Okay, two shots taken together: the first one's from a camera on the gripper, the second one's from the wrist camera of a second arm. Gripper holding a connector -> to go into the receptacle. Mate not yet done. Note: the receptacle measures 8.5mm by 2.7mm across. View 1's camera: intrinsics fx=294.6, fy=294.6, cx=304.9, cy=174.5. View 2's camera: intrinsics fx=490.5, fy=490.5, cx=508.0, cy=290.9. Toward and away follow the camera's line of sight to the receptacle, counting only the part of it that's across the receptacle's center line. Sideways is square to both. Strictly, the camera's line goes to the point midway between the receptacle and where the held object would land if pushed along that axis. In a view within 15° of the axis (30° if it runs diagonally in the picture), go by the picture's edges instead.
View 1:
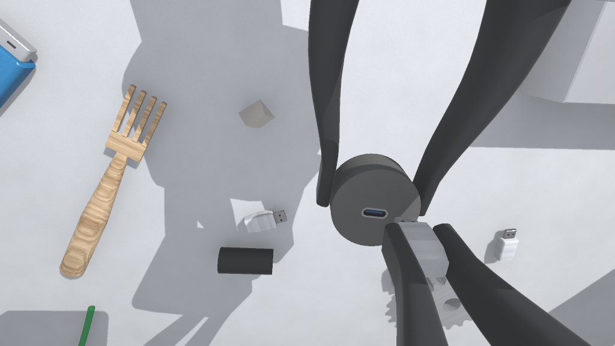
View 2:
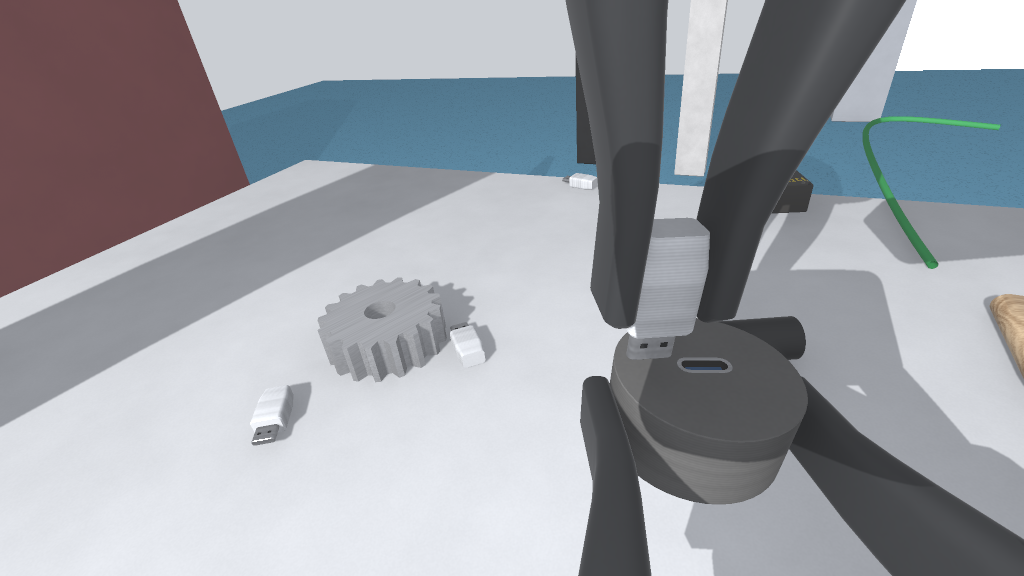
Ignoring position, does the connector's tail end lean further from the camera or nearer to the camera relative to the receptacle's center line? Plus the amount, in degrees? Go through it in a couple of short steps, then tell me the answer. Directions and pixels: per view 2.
Tip at (648, 355)
20 mm back along its center line: (667, 258)
If it were straight, that would be at (667, 258)
The difference has a component of 0.0 px further from the camera
At about 2.91 px/mm, that's 0.0 / 2.91 = 0.0 mm
Its tail end leans asin(0.0 / 20) = 0° that way
Final answer: 0°

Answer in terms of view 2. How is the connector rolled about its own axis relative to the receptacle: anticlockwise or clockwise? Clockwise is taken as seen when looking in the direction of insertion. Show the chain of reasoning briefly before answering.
Across its tip, its midline runs from (626, 356) to (670, 353)
Matched to the receptacle, that would run from (626, 355) to (671, 355)
So it's rolled about 6° anticlockwise
Final answer: anticlockwise

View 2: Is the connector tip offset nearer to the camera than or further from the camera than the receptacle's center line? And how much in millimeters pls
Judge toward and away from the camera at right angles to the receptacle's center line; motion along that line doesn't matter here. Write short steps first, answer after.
View 2: tip at (648, 355), receptacle at (704, 365)
View 1: tip at (404, 219), receptacle at (374, 213)
Let g be the gap along the axis, d the offset away from view 2's camera, and s the offset to the right in view 2
s ≈ -9.8 mm
In view 2 it looks -1.1 mm out along the axis: 0.79 g + 0.61 d + 0.04 s = -1.1
In view 1 it looks 9.5 mm across the axis (right is positive): -0.8 d - 0.6 s = 9.5
Solving: g = 2.6 mm, d = -4.5 mm
Final answer: 4.5 mm nearer

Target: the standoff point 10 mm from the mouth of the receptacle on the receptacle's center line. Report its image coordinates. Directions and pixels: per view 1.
(380, 228)

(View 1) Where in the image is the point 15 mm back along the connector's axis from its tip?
(418, 245)

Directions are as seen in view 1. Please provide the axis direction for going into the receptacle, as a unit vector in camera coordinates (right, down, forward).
[0.01, -0.42, 0.91]

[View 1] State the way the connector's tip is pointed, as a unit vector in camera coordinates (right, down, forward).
[0.01, -0.42, 0.91]

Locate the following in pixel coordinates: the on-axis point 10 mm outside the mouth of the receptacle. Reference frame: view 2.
(716, 321)

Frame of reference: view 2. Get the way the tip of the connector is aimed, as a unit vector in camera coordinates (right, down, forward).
[0.00, 0.84, 0.54]

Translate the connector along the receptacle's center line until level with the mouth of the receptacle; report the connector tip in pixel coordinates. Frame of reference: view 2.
(646, 365)

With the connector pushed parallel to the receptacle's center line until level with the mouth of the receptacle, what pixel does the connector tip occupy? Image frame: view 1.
(402, 215)
